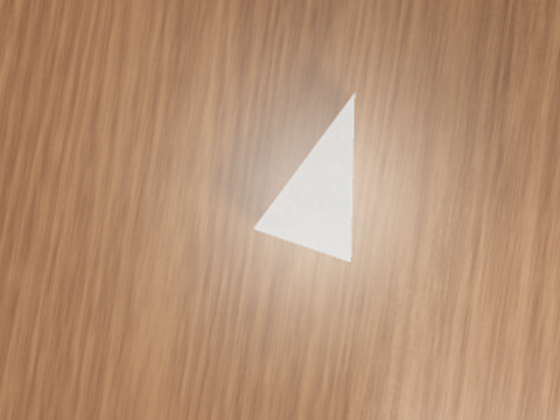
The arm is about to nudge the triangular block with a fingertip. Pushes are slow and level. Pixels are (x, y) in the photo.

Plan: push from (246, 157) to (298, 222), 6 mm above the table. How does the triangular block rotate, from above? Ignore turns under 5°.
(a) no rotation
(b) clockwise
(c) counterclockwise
c
